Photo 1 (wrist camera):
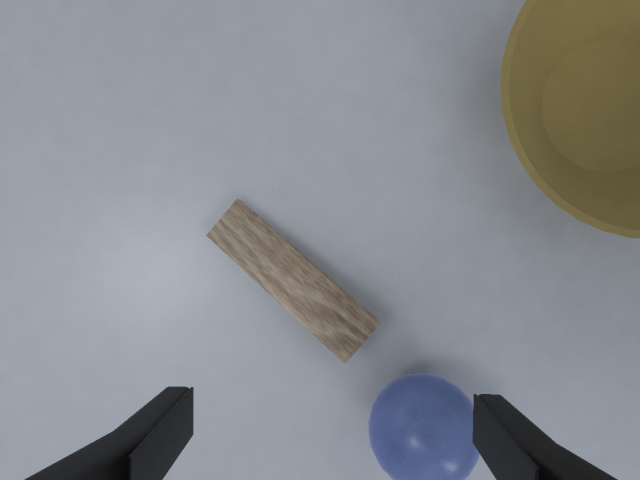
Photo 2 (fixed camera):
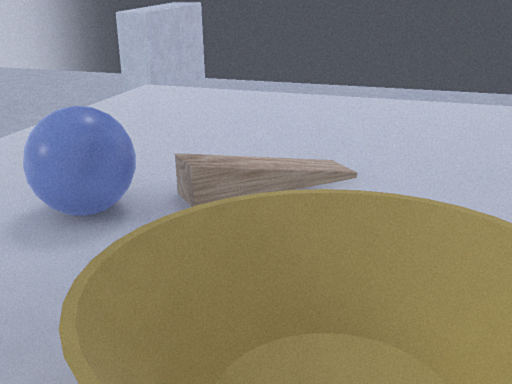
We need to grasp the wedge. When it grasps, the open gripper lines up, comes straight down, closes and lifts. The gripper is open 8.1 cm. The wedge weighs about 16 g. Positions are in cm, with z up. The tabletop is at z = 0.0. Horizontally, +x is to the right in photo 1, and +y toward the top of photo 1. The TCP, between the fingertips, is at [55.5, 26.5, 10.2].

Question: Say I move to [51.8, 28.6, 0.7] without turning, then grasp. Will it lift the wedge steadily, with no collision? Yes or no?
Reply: No

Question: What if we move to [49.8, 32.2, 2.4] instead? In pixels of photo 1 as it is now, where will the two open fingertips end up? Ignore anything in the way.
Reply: [119, 220] and [294, 222]

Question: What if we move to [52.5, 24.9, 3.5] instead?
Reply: [171, 386] and [356, 391]

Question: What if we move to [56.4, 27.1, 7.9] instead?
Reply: [238, 368] and [478, 373]
